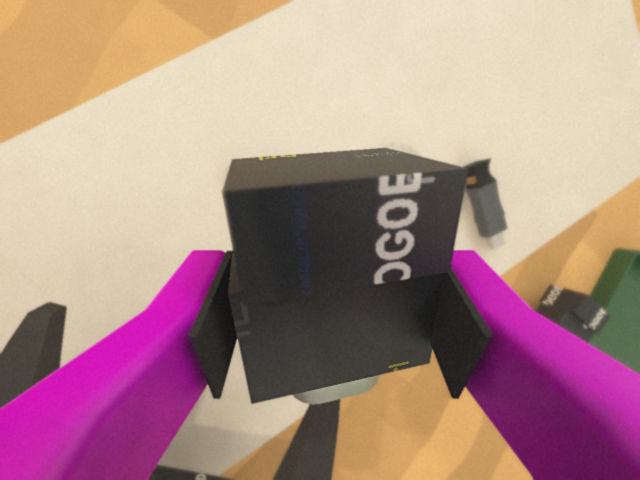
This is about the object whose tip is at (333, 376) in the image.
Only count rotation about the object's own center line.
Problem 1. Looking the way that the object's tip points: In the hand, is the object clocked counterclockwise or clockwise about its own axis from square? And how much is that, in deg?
13° counterclockwise
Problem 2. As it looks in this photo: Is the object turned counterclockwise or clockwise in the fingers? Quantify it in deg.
13° counterclockwise
